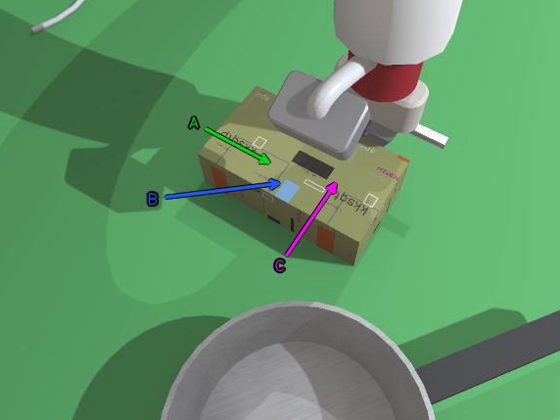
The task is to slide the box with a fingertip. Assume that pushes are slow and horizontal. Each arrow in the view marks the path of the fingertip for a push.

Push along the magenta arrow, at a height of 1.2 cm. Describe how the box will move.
It slides, and turns counterclockwise by about 20° (seen from above).
